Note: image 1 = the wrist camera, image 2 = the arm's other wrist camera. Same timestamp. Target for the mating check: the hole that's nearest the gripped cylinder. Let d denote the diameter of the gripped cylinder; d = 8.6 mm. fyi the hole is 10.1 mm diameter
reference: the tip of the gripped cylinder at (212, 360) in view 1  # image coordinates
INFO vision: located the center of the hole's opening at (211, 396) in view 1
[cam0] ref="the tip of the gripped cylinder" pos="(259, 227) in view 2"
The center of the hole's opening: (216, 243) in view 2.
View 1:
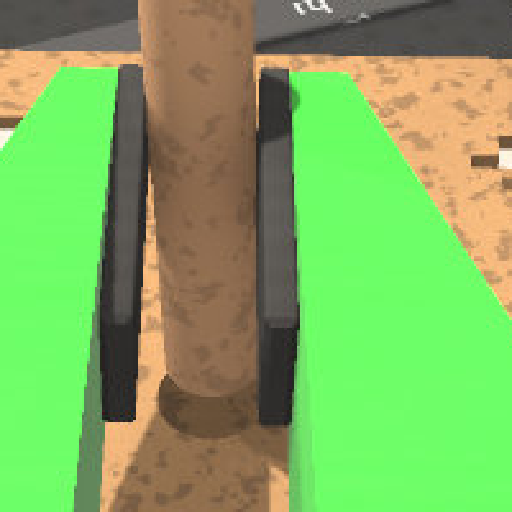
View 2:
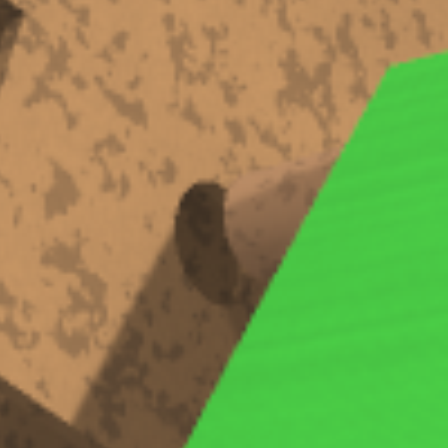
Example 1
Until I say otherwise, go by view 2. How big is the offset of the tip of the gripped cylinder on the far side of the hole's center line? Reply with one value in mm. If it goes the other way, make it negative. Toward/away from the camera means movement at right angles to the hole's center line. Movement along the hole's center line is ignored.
1
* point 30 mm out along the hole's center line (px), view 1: (199, 150)
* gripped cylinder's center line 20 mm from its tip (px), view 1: (205, 198)
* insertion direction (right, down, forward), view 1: [0.04, 0.73, 0.68]
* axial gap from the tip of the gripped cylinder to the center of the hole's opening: 4 mm
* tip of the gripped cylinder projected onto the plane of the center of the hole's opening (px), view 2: (219, 237)
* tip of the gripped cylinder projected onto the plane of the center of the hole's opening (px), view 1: (213, 390)
